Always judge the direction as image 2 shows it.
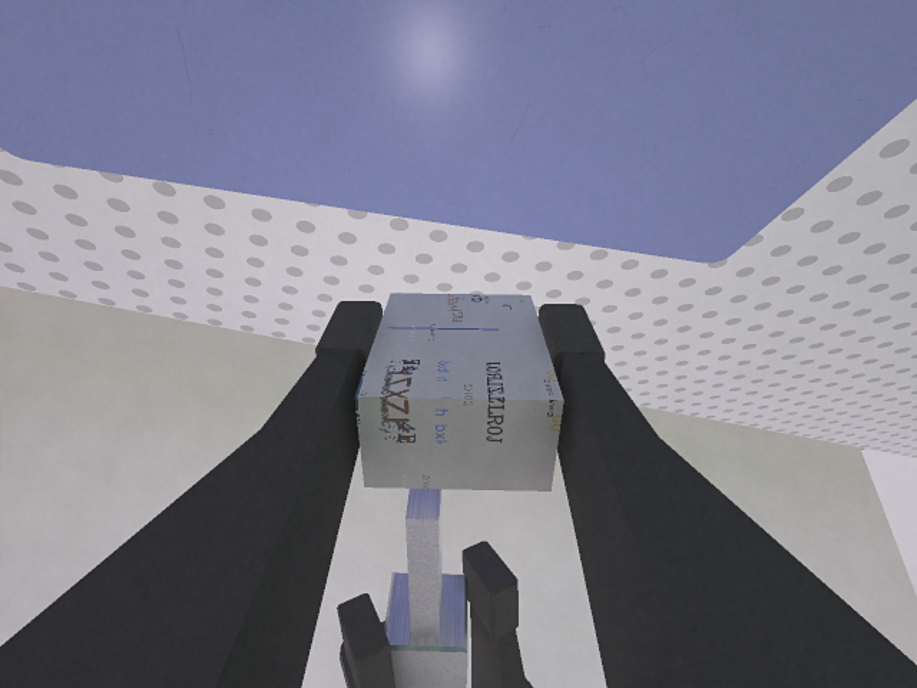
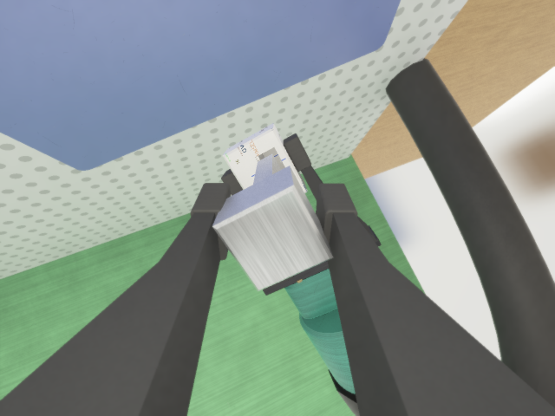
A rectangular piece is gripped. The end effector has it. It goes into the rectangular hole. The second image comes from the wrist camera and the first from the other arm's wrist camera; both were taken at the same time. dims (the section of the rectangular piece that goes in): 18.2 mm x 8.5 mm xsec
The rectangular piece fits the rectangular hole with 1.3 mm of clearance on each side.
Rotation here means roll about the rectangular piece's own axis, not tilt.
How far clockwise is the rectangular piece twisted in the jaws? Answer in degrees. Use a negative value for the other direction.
-29
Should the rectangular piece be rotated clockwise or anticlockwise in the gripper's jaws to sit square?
Clockwise
